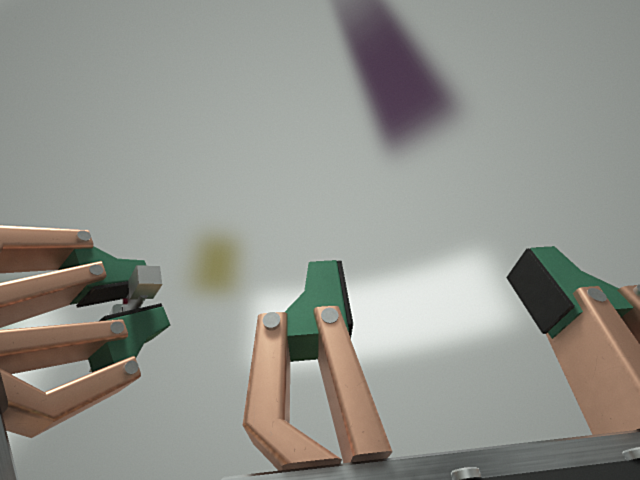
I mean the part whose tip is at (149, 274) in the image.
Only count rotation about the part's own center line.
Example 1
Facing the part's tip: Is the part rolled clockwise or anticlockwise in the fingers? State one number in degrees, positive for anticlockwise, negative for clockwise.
-16
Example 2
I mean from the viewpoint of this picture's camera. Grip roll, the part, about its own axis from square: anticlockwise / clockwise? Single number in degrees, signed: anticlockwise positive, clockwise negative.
-16
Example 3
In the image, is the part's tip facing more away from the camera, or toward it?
Toward
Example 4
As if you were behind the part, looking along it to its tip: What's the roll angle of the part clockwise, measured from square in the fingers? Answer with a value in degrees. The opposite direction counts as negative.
-16
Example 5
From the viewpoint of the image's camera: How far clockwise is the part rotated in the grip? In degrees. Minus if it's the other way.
16
